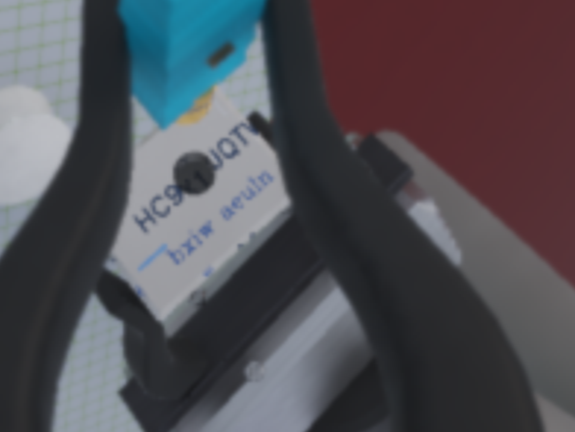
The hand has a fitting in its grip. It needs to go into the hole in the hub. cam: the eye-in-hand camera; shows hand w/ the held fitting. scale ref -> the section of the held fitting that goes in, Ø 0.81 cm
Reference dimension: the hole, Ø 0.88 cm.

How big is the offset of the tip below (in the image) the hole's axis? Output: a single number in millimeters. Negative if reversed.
-5.6
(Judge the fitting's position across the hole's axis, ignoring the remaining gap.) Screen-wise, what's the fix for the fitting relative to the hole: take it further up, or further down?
Take it further down on the screen.
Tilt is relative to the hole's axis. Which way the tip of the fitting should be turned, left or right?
It should be turned to the right.
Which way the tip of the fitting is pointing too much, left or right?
It points too much to the left.
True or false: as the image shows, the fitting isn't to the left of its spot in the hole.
False
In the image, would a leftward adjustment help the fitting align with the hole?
No
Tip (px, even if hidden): (184, 99)
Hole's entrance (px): (194, 173)
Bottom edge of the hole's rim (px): (194, 195)
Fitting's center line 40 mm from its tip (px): (195, 31)
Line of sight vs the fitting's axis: 11°
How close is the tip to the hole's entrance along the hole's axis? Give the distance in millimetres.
Unclear from nearly end-on: about 39 to 59 mm. A side view would help.
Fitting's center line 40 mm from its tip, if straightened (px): (180, 32)
